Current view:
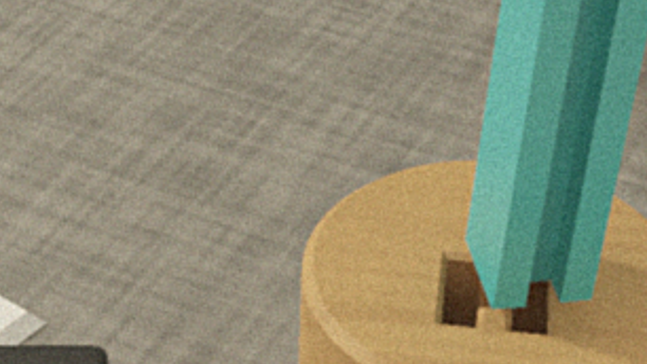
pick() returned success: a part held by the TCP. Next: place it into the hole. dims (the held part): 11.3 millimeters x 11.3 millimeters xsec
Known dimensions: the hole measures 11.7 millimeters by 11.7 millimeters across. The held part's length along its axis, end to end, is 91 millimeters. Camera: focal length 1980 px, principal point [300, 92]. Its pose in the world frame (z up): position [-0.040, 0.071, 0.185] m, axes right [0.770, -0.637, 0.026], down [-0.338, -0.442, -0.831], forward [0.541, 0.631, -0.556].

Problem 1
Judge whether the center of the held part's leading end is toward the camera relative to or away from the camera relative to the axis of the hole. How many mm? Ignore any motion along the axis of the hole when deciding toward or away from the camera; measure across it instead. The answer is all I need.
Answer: Away, 2 mm
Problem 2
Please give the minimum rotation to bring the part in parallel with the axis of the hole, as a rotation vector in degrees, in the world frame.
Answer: [-5, 1, 0]
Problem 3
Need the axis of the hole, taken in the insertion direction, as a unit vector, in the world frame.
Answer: [0.00, 0.00, -1.00]
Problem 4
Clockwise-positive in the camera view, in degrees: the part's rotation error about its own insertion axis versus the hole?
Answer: -19°
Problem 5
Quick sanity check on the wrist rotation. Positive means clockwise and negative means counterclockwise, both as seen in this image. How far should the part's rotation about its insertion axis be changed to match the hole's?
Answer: 19°
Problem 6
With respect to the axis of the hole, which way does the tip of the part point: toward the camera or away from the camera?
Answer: Away
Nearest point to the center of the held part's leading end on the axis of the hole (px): [498, 279]
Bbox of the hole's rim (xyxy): [440, 255, 550, 330]
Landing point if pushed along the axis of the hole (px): [526, 281]
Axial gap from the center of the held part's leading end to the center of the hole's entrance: 2 mm
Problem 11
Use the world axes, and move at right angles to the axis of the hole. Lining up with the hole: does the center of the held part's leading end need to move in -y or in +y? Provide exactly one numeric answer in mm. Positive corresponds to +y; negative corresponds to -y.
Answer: +1
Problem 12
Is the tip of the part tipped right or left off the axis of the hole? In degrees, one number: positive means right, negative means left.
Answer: -3
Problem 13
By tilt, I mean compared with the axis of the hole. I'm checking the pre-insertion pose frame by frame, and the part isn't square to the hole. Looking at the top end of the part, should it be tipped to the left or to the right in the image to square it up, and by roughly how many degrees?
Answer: To the left, about 3°
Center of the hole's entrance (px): [496, 292]
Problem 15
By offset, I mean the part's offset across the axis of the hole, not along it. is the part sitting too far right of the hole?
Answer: yes
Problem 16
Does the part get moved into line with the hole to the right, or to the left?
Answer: left
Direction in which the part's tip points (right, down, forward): [-0.06, 0.78, 0.62]
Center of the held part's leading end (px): [527, 269]
